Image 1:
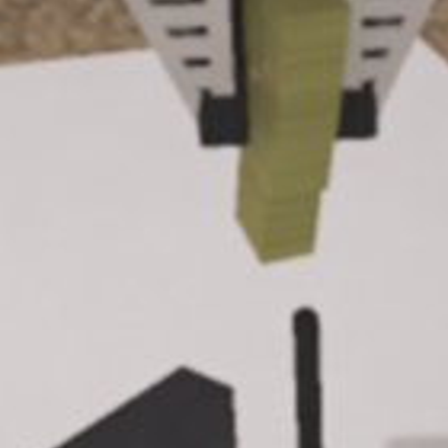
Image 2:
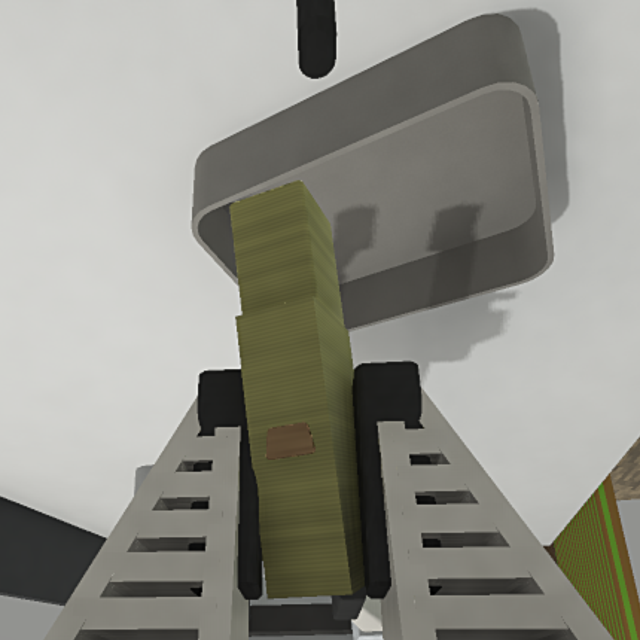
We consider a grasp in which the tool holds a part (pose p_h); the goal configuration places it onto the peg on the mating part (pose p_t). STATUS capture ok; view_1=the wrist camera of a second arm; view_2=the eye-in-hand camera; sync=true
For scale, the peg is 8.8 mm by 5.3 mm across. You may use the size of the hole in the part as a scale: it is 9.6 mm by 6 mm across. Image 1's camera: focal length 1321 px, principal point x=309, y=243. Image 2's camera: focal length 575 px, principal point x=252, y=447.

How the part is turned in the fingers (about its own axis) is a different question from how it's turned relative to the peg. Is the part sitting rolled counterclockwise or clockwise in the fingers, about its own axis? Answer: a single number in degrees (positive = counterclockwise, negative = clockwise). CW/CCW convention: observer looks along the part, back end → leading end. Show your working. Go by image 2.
Across its leading end, its midline runs from x=248, y=225 to x=317, y=202
Square in the fingers, that would run from x=245, y=219 to x=319, y=208
So it's rolled about 18° counterclockwise
Final answer: +18
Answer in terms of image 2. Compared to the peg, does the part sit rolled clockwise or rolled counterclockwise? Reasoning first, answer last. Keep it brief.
Across its leading end, its midline runs from x=248, y=225 to x=317, y=202
Matched to the peg, that would run from x=245, y=219 to x=319, y=208
So it's rolled about 19° counterclockwise
Final answer: counterclockwise
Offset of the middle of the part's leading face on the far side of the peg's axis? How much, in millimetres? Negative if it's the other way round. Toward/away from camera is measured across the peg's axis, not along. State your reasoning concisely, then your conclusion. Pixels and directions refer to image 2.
Image 2: leading end at x=282, y=214, peg at x=317, y=54
Image 1: leading end at x=274, y=235, peg at x=305, y=314
Let g be the gap along the axis, d the offset away from image 2's camera, and s the offset to the right in image 2
s ≈ -5.6 mm
In image 2 it looks 17.8 mm out along the axis: 0.57 g + 0.82 d + 0.04 s = 17.8
In image 1 it looks 14.0 mm out along the axis: 0.86 g - 0.51 d + 0.03 s = 14.0
Solving: g = 20.9 mm, d = 7.5 mm
Final answer: +7.5
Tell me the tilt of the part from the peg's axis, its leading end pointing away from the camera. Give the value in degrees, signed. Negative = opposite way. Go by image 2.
-15
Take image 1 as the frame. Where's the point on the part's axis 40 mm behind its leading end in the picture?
x=291, y=43
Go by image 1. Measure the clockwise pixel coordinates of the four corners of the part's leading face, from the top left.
x=232, y=216, x=286, y=205, x=316, y=255, x=260, y=267
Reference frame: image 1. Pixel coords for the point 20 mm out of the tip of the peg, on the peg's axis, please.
x=302, y=219
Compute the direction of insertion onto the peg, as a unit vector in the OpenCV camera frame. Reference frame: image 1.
[0.03, 0.89, 0.46]
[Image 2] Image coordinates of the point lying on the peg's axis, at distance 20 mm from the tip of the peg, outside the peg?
x=323, y=162
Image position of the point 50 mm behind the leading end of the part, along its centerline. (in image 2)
x=328, y=577
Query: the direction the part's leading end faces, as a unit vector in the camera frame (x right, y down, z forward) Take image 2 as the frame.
[-0.11, -0.99, 0.12]
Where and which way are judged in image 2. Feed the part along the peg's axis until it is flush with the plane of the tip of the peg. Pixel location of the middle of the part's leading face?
x=280, y=106
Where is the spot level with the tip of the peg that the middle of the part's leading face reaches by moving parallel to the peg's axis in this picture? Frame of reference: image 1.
x=278, y=336
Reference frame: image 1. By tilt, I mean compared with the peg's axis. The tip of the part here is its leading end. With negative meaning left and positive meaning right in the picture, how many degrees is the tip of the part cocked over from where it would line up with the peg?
-6°
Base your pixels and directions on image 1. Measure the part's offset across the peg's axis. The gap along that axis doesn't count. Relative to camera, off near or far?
Near
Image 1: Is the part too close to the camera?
Yes.
